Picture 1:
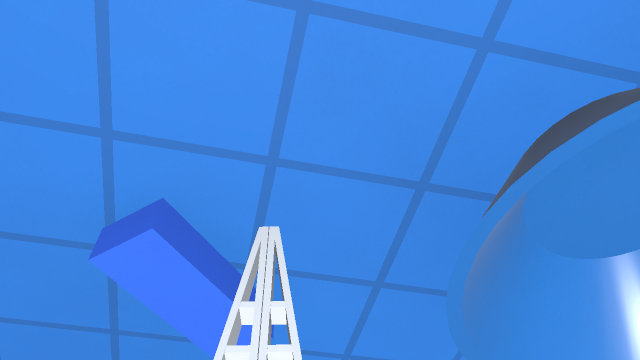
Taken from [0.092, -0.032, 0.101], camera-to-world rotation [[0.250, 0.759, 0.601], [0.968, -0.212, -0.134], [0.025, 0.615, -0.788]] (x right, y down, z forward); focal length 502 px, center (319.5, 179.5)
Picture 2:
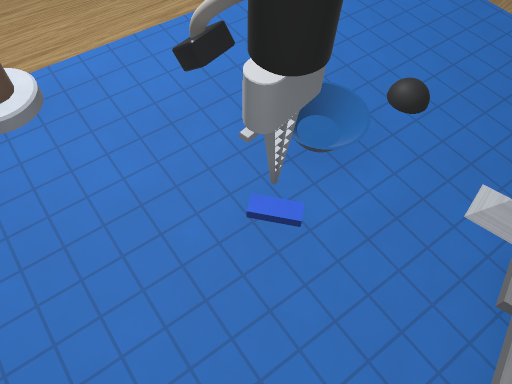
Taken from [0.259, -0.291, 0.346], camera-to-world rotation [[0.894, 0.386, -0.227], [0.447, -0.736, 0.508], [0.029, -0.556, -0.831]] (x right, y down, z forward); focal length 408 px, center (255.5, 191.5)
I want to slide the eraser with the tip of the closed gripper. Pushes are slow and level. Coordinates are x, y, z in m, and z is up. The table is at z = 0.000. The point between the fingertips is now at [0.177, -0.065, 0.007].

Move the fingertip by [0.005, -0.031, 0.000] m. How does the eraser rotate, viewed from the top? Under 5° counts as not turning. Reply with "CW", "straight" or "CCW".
CCW

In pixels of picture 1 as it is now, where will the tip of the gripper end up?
[166, 267]

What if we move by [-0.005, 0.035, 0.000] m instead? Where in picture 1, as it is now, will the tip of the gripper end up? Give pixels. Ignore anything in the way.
[402, 190]

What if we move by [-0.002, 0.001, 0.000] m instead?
[271, 228]

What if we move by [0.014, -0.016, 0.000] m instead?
[229, 279]
